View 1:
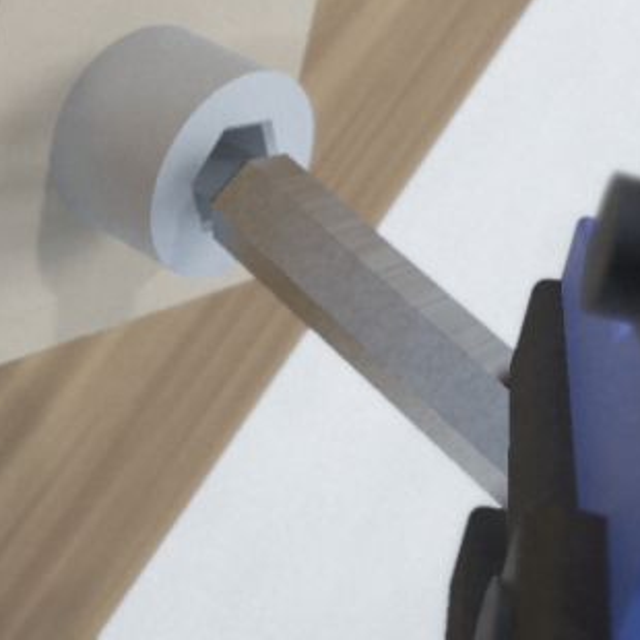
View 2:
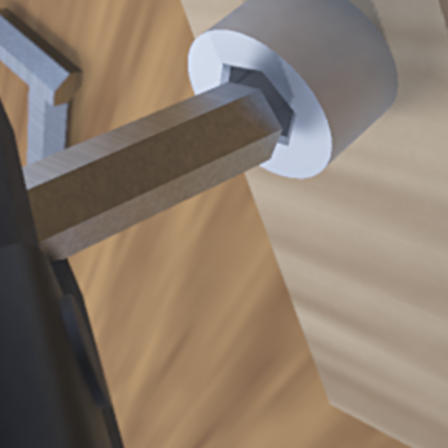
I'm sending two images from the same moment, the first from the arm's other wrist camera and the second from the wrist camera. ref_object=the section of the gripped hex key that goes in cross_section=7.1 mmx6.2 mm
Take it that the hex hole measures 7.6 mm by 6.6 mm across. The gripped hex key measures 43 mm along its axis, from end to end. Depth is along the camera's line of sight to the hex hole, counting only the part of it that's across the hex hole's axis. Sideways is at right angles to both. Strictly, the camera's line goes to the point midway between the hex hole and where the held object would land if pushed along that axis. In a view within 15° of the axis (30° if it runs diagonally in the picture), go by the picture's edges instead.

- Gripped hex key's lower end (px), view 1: [245, 191]
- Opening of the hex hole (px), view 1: [237, 175]
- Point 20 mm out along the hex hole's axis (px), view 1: [480, 301]
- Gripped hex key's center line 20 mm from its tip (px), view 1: [468, 391]
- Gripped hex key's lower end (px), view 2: [252, 118]
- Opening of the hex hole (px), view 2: [255, 104]
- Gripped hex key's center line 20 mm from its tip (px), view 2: [70, 200]
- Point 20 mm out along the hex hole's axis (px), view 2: [94, 236]
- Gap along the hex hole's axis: 2.0 mm
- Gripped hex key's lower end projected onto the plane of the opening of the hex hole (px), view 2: [267, 106]
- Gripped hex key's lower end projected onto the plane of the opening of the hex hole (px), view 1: [223, 179]

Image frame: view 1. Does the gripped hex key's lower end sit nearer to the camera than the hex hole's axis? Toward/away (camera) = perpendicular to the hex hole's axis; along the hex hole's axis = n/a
Yes

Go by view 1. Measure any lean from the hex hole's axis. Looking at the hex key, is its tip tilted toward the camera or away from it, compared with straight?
toward

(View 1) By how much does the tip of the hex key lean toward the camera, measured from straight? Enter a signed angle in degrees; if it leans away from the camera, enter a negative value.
7°

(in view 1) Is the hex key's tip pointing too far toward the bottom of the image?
No

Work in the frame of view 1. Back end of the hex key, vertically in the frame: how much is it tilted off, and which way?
12°, down
